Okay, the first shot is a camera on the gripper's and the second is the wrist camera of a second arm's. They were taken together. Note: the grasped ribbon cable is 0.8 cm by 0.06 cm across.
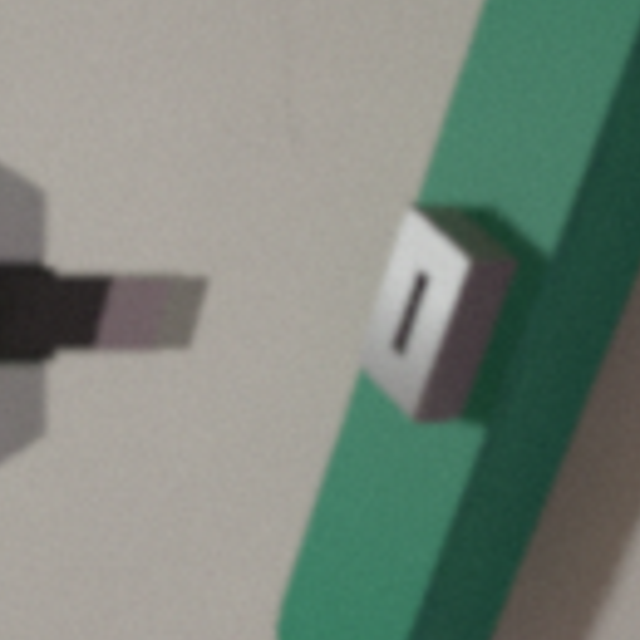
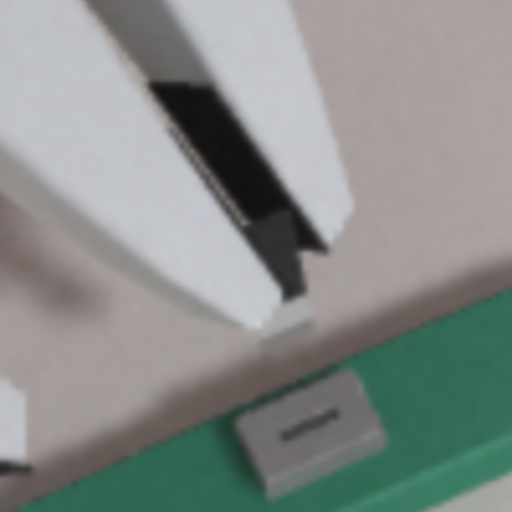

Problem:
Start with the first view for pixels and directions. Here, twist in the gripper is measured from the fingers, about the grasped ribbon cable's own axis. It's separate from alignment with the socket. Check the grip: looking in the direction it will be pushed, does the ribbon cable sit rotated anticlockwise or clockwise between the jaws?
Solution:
It sits rotated clockwise between the jaws.
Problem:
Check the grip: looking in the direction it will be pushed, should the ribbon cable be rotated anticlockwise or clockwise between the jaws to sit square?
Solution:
It should be rotated anticlockwise between the jaws.
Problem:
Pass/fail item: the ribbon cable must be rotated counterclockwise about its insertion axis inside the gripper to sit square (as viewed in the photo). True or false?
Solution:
True
